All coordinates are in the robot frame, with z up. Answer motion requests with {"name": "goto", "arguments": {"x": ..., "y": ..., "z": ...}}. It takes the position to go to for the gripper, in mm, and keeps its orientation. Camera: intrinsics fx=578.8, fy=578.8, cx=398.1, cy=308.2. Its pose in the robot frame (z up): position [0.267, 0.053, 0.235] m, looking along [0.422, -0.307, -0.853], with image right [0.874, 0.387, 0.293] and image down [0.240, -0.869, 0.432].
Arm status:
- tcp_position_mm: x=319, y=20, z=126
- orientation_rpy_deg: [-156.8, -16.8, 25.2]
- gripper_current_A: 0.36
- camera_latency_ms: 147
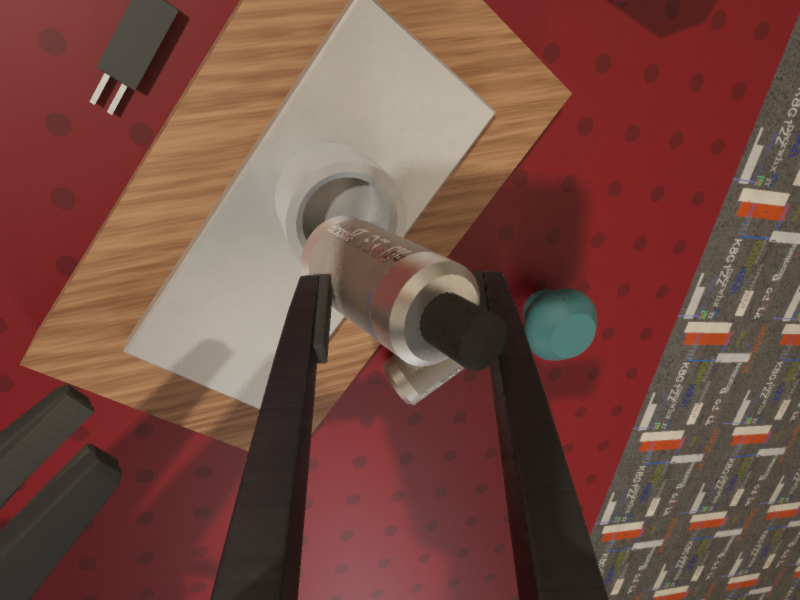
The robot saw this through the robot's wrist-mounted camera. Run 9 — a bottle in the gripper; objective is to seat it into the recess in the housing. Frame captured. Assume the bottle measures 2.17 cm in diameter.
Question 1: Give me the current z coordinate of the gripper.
126 mm
